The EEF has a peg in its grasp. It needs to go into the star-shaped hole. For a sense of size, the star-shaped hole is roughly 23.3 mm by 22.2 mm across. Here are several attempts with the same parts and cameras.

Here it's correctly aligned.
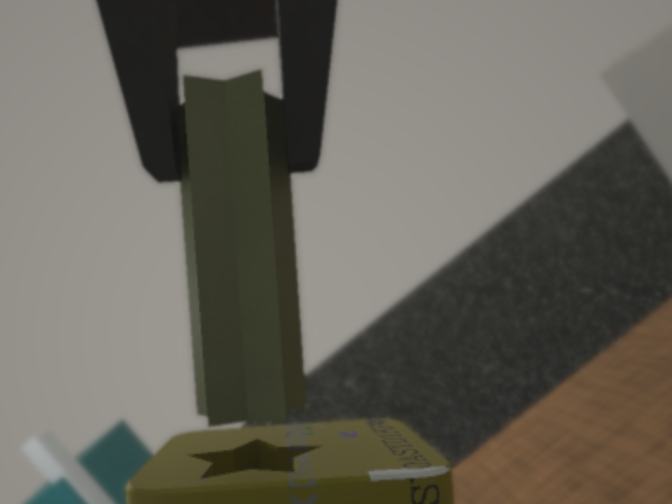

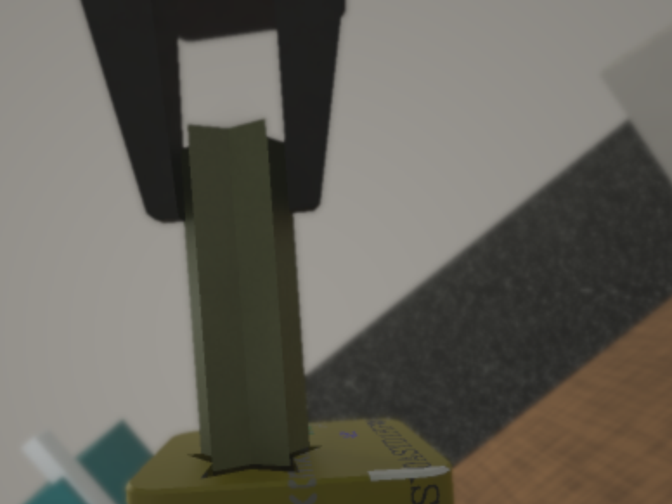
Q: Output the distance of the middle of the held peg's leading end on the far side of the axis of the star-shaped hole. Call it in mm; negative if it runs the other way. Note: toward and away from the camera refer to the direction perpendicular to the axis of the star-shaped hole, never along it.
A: 0.7

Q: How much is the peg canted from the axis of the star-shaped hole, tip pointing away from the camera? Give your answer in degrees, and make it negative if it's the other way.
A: 0

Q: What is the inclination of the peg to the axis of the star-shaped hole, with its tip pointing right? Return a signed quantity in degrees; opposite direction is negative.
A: 0
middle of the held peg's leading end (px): [254, 454]

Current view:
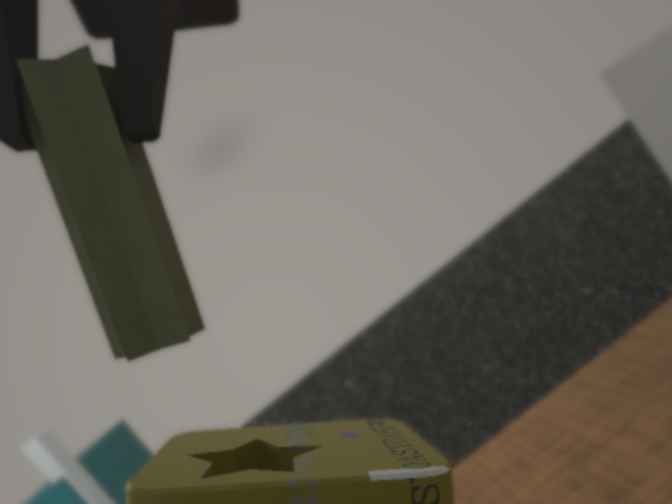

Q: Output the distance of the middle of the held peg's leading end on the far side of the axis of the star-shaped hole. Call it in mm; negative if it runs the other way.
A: 17.2

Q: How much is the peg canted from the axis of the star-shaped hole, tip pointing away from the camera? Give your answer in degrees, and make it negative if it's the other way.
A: 6

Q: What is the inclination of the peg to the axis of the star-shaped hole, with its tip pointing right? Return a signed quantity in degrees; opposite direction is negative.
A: 14
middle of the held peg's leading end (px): [160, 346]

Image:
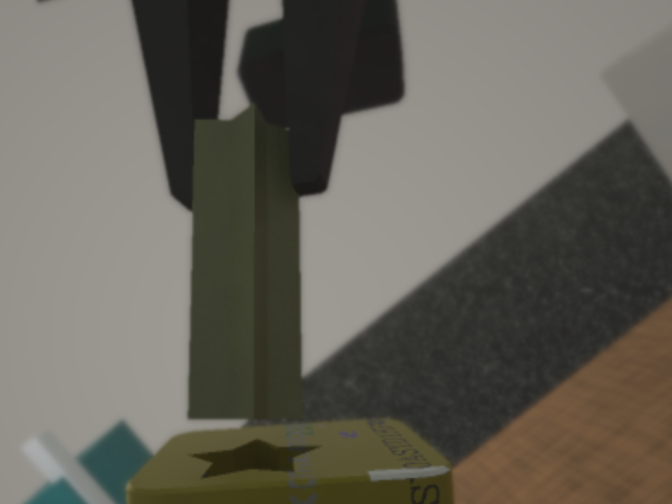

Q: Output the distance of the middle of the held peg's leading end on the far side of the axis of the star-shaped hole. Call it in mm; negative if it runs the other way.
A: 1.4

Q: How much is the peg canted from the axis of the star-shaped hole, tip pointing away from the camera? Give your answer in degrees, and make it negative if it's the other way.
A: -11

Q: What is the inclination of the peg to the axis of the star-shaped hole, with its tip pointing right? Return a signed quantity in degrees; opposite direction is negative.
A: -4
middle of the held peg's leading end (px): [243, 419]

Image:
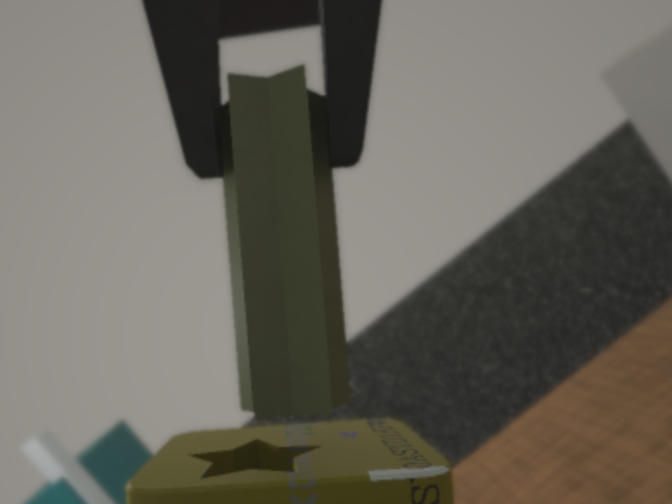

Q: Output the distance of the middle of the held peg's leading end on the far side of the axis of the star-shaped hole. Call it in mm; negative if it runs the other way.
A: -0.7

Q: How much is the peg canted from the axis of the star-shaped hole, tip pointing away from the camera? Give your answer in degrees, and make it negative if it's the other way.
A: -2

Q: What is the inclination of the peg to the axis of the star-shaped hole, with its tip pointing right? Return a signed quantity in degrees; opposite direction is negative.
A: 1
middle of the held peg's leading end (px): [295, 409]

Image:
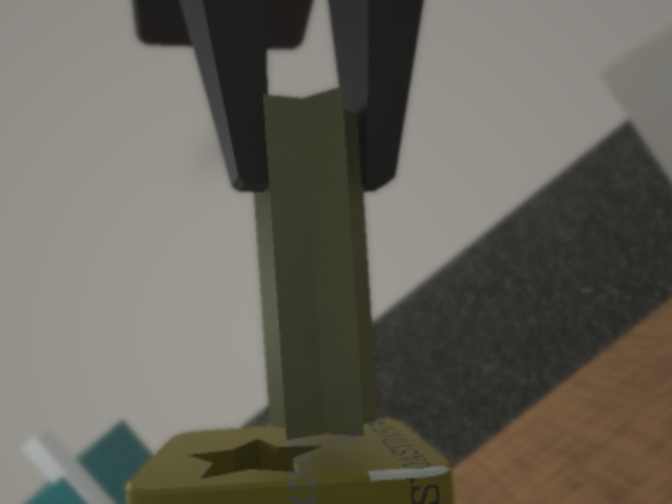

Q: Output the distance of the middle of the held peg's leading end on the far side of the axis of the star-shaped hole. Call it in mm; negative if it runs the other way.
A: 1.1

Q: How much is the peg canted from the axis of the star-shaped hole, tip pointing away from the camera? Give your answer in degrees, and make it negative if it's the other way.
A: 0

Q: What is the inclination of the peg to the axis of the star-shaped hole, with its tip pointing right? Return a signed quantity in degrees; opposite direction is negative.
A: 0
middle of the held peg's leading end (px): [323, 426]

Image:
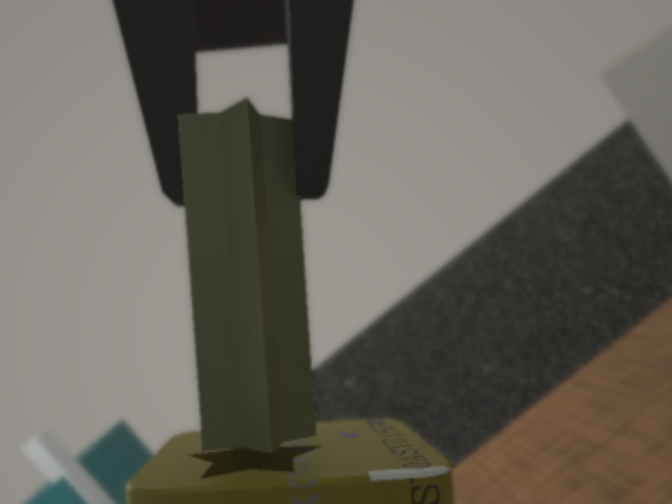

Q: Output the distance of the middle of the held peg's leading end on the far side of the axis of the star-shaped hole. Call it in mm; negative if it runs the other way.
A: 0.7

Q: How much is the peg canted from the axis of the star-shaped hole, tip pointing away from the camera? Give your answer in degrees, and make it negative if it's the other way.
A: 0

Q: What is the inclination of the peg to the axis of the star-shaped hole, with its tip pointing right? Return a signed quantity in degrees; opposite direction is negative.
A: 0
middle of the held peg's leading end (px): [256, 438]

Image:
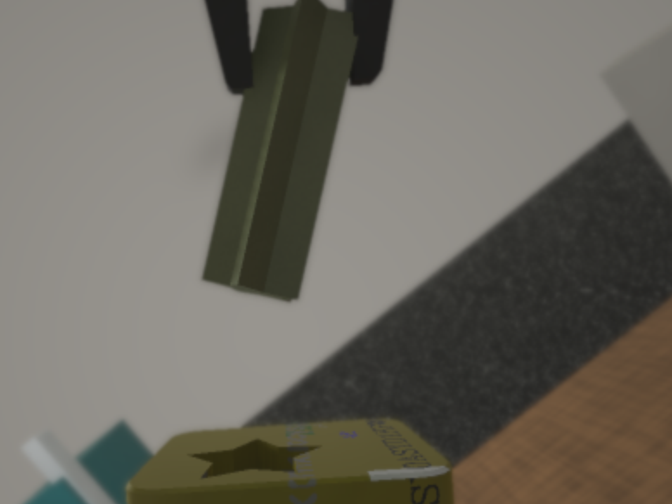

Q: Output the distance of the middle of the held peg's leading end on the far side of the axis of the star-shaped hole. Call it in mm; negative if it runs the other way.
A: 11.7

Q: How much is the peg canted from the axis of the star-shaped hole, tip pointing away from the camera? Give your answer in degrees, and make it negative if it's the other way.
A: -1

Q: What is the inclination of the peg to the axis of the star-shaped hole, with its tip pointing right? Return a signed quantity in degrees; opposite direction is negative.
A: -17
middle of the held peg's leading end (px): [253, 292]
